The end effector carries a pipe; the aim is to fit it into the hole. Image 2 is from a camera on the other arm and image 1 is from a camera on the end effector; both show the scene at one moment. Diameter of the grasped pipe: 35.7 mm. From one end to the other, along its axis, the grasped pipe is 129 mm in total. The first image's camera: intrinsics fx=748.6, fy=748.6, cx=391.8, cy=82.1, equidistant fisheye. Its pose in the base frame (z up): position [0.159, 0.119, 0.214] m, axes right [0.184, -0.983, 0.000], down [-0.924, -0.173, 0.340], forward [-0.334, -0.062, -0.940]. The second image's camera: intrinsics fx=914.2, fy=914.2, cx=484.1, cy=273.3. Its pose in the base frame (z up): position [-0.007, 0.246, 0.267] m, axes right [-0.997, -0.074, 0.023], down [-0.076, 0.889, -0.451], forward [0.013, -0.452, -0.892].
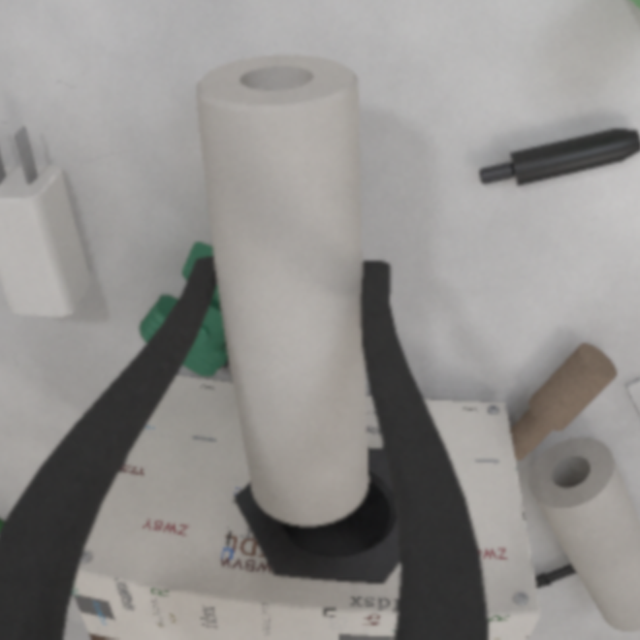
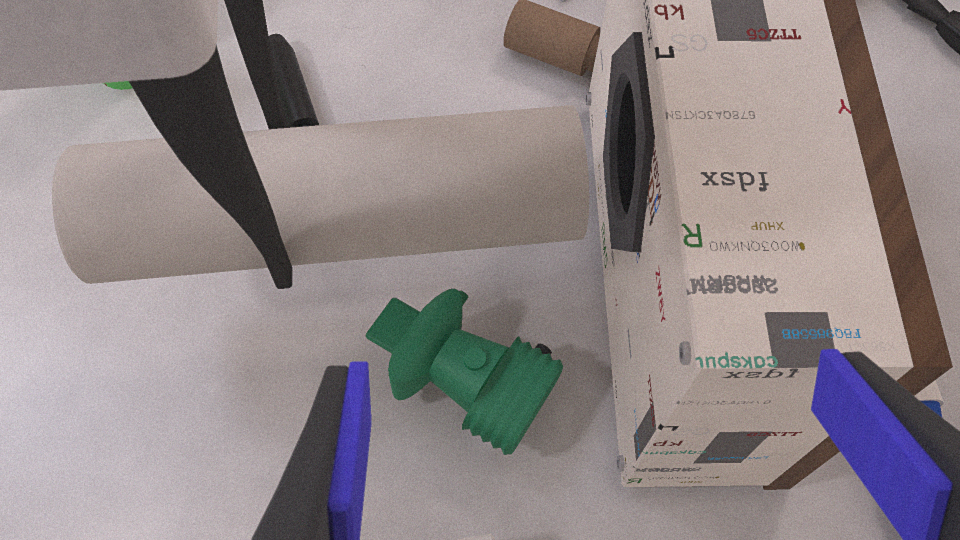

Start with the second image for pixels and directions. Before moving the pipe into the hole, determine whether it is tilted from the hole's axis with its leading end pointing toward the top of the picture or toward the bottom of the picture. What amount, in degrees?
Up, 5°

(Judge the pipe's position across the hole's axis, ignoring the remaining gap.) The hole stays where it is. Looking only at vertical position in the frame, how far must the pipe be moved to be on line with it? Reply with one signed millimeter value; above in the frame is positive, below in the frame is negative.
+6.6 mm

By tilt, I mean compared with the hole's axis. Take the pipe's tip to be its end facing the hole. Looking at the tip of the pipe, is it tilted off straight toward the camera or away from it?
Away

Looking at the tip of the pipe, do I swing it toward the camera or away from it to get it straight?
Toward

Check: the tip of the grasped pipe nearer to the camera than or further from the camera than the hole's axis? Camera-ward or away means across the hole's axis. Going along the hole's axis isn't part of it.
Nearer

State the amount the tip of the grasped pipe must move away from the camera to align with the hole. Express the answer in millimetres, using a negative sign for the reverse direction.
4.8
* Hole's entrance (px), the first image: (334, 506)
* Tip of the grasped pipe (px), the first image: (309, 480)
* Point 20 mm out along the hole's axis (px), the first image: (337, 467)
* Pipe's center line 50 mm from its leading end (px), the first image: (297, 361)
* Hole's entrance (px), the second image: (621, 148)
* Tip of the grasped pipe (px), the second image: (575, 173)
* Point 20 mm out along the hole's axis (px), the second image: (547, 148)
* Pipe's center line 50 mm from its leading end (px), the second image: (388, 188)
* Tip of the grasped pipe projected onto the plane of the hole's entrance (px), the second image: (624, 172)
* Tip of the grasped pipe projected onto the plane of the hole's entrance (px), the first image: (308, 505)
